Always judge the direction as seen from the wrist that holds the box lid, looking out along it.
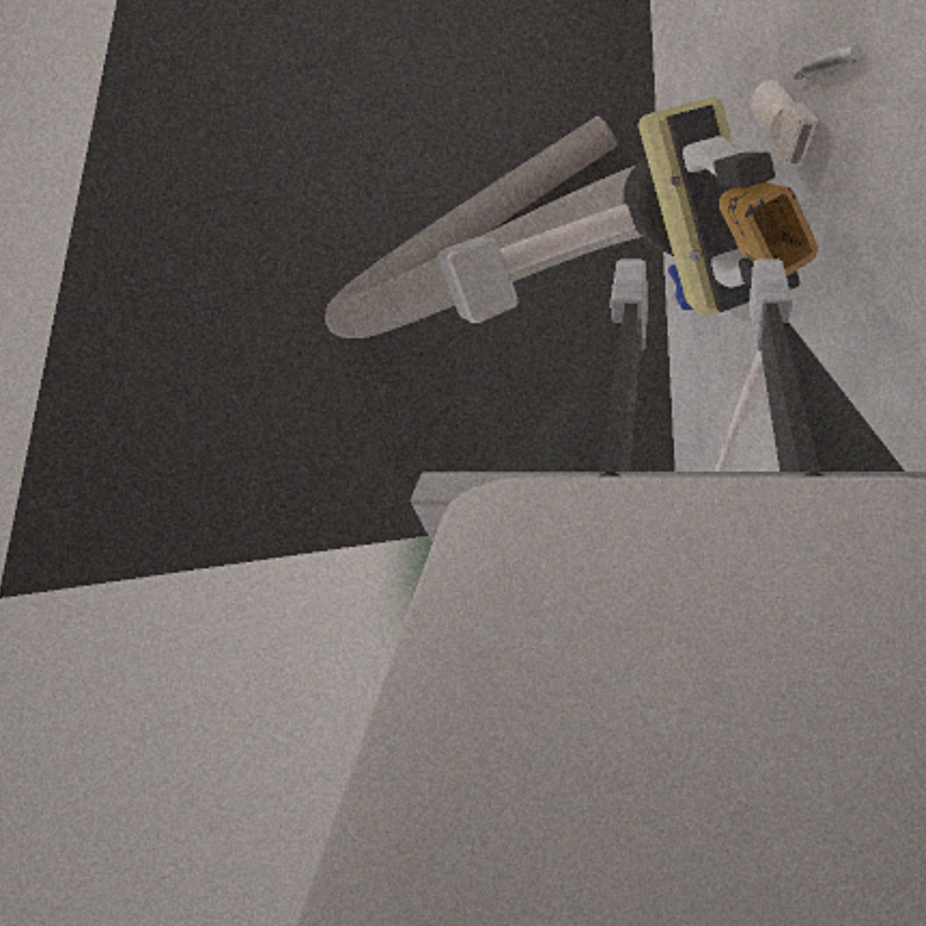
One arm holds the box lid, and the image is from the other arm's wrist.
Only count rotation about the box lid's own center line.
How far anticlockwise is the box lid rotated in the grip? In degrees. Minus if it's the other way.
-12.6

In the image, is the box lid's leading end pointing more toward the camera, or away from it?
Toward

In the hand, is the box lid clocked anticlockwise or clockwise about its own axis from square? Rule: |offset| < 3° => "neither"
Clockwise
